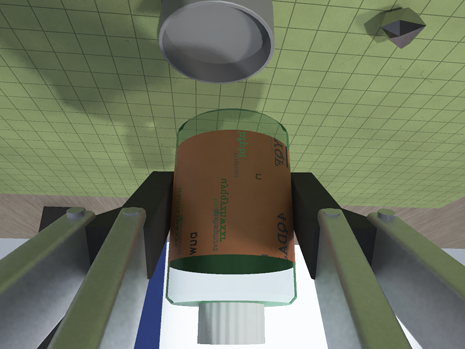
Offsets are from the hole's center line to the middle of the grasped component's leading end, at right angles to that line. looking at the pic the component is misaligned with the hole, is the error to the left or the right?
to the right
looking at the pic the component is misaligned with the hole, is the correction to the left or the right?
to the left
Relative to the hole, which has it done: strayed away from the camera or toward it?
toward
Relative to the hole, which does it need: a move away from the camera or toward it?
away
